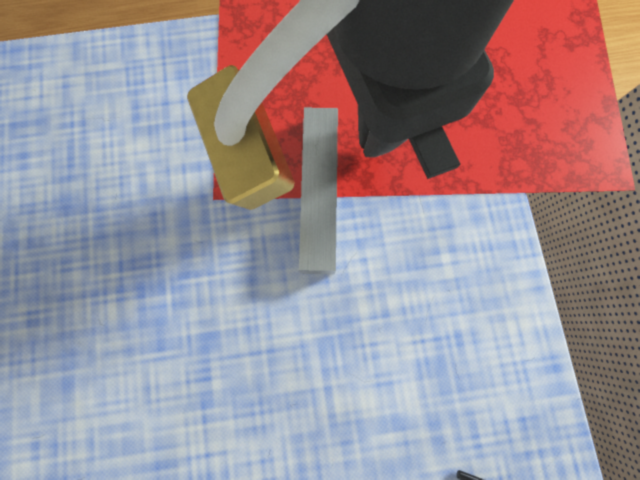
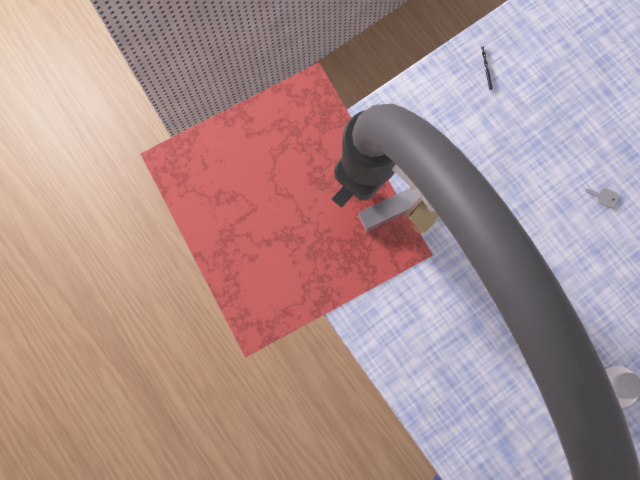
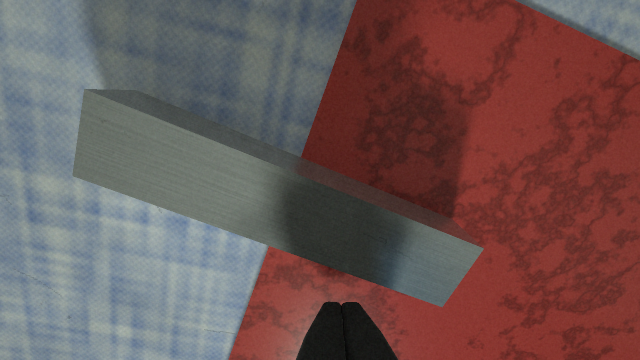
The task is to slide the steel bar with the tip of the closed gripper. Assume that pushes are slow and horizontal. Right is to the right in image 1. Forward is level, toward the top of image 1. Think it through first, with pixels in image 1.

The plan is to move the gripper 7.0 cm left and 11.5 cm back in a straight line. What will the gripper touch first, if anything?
Path of the gripper's tip: (372, 146) to (276, 301)
Height above the table: 0.9 cm to 0.9 cm
After 3.1 cm, a finger hits the steel bar at (336, 167).
Answer: The steel bar
